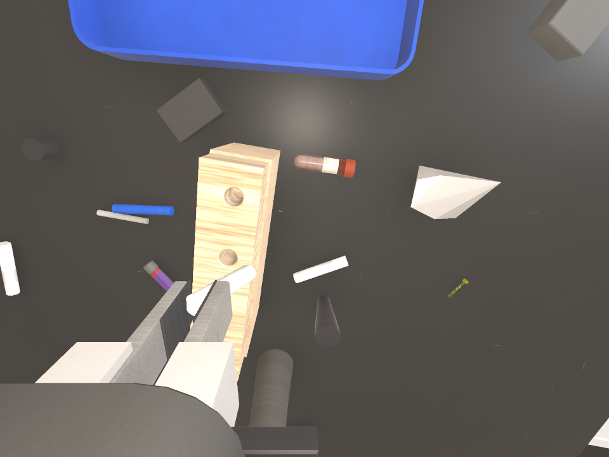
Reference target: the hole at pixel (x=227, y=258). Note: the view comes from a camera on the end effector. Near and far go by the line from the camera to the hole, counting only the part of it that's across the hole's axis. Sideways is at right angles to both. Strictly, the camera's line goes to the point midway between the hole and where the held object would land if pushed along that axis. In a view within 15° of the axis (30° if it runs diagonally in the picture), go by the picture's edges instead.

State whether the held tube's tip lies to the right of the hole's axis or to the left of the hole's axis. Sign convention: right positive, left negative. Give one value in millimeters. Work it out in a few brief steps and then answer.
Tip at (248, 272), hole at (227, 258)
Gap along the axis ≈ 5.5 mm
Pushed straight in, it lands at (250, 267)
Its miss has a component of 24.7 px right
Scale that way ≈ 1.75 px/mm
Offset = 24.7 / 1.75 = 14.1 mm
So: 14.1
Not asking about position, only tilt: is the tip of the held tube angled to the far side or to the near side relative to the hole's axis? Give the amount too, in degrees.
3° to the far side
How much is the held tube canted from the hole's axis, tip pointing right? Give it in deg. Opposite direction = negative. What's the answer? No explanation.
19
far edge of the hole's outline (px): (224, 265)
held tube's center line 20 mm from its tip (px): (231, 283)
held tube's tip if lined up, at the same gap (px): (225, 262)
